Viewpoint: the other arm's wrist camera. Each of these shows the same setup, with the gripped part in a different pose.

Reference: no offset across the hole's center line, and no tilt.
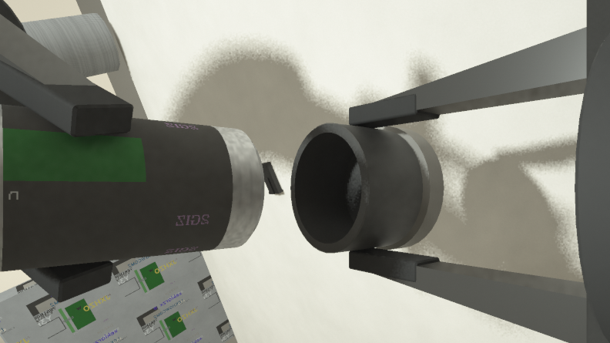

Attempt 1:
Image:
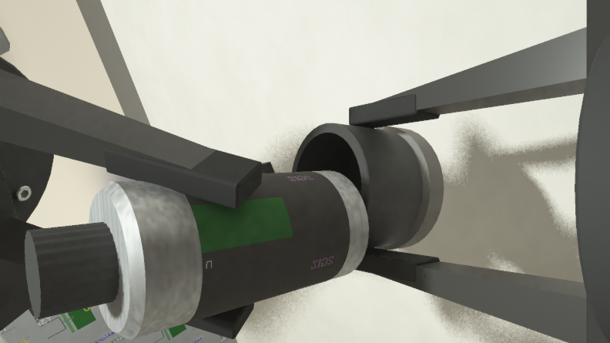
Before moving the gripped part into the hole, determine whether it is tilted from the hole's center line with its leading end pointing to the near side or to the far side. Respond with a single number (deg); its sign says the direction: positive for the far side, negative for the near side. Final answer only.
3
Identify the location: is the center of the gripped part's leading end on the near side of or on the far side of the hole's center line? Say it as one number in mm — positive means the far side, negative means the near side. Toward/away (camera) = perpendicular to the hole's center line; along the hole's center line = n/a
-7.0
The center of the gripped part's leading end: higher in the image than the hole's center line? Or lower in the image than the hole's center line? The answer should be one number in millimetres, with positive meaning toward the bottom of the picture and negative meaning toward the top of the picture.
11.3
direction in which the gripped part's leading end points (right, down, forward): [0.69, -0.07, 0.72]

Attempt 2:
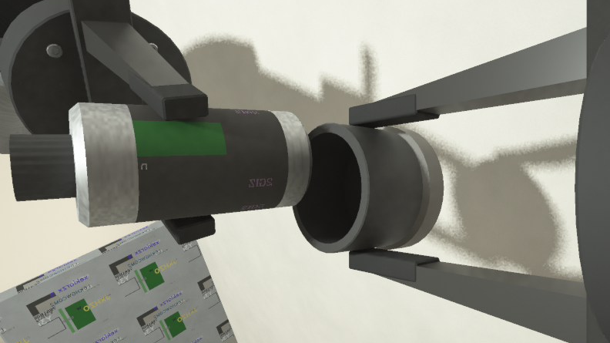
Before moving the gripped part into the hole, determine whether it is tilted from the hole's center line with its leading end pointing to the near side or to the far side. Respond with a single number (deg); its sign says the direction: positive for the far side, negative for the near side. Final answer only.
-6
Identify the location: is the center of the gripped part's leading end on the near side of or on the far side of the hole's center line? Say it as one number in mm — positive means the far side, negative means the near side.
15.6
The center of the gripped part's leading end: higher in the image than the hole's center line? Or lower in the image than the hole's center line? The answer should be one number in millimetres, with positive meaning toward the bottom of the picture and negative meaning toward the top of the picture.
-9.5
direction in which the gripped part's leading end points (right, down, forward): [0.80, -0.07, 0.60]

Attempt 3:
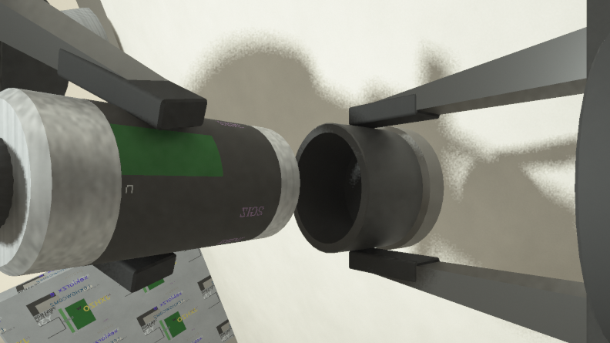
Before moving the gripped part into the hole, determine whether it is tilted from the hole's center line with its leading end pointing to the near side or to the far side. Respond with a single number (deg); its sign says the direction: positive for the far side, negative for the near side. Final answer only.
16
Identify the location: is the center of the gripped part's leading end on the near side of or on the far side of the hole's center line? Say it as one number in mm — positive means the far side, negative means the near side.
3.2
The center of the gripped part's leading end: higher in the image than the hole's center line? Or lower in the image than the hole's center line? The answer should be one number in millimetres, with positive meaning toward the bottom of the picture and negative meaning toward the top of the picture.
-1.5
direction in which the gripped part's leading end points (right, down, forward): [0.51, -0.01, 0.86]

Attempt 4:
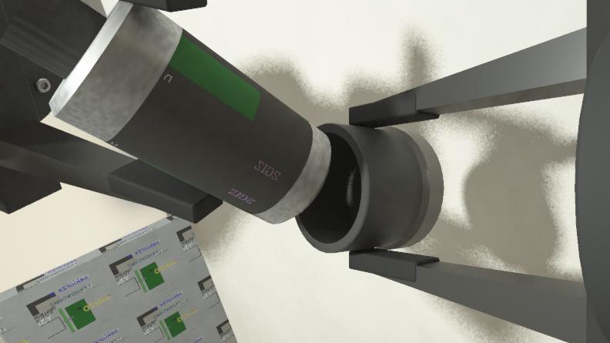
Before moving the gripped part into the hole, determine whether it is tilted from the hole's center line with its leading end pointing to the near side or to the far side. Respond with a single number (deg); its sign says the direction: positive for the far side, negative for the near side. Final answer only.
1
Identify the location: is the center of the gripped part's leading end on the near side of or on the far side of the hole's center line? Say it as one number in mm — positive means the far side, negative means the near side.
1.2
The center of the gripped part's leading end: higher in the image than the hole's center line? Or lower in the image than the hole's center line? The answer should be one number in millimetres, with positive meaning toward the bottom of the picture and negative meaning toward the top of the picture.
-3.0
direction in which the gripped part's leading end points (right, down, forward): [0.64, 0.45, 0.62]

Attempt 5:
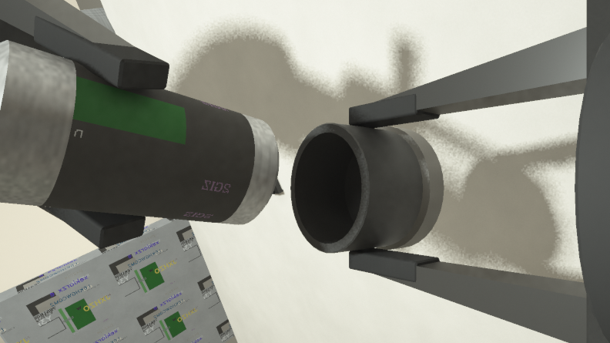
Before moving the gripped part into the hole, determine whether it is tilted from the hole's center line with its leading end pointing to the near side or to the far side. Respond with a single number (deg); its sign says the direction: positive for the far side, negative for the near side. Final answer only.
5
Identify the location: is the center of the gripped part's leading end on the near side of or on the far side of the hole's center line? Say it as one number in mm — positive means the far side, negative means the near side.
8.9
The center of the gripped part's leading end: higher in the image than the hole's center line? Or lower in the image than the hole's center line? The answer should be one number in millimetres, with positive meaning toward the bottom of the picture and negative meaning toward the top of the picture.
-4.7
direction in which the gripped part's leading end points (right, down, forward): [0.67, 0.15, 0.73]

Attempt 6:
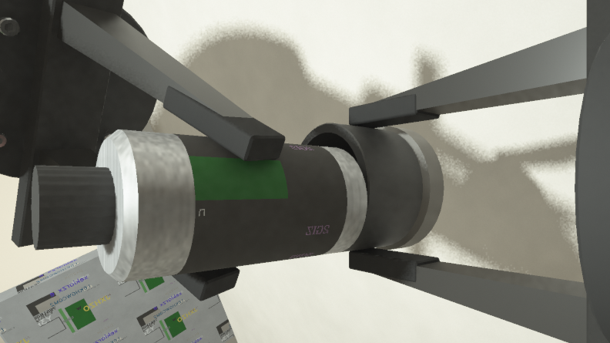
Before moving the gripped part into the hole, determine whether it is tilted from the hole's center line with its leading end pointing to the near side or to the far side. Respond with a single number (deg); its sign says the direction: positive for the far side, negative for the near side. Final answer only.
0
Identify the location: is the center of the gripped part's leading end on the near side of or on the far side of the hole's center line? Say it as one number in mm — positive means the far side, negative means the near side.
-6.8
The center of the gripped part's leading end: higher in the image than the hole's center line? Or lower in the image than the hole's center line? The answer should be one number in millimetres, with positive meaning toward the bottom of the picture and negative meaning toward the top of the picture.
3.9
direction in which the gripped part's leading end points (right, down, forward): [0.73, 0.00, 0.68]

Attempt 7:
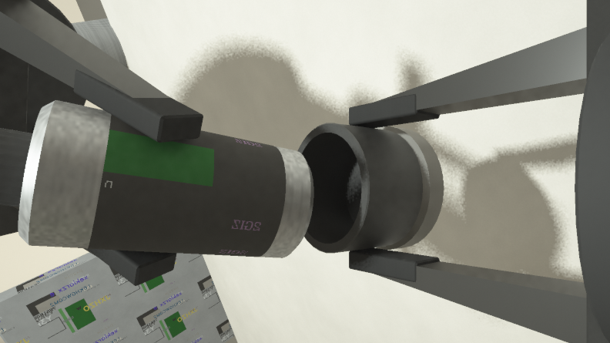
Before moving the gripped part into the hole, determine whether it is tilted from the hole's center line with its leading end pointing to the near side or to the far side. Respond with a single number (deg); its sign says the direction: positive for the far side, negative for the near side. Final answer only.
-8
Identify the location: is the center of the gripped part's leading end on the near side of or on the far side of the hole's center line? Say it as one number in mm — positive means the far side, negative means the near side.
-0.3
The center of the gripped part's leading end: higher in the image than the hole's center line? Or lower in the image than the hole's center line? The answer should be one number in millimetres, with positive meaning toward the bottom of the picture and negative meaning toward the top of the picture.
5.0
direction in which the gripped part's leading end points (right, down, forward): [0.81, 0.14, 0.57]
